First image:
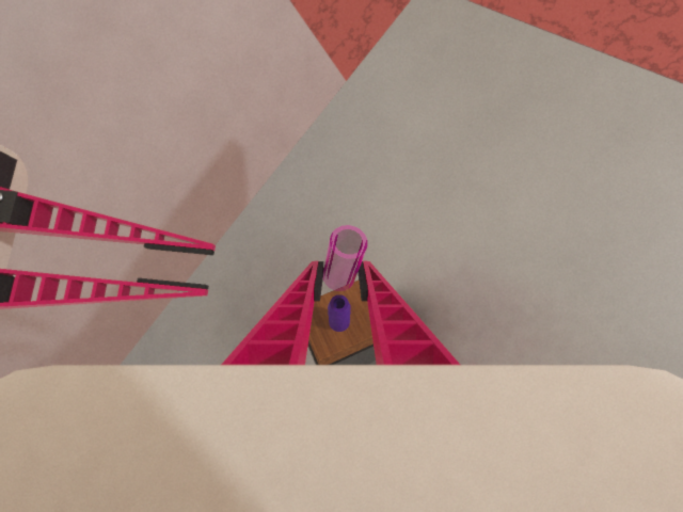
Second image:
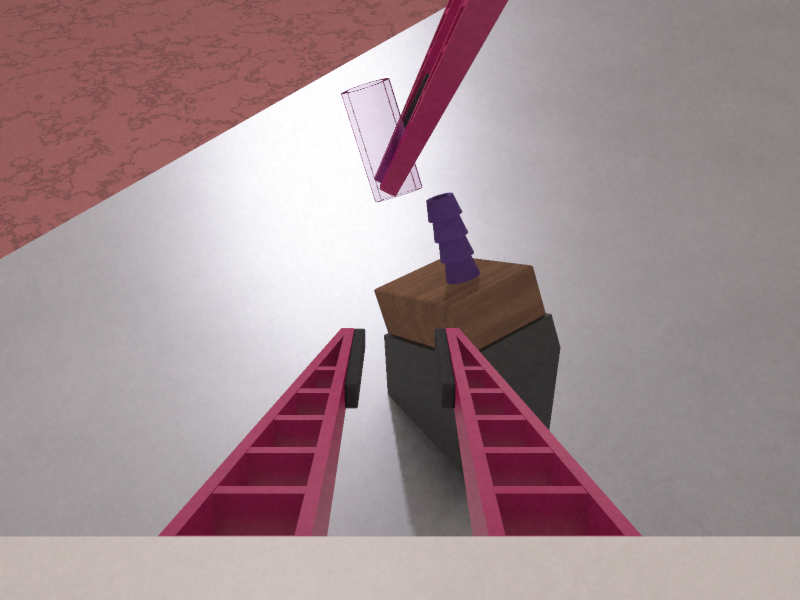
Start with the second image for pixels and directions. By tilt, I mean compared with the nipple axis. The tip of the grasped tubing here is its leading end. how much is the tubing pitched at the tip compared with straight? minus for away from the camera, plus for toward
+7°
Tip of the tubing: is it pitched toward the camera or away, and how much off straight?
Toward, 7°
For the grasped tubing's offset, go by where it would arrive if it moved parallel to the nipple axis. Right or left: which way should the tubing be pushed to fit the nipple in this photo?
It should be pushed to the right.
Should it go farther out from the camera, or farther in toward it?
Farther out from the camera, 1 mm.
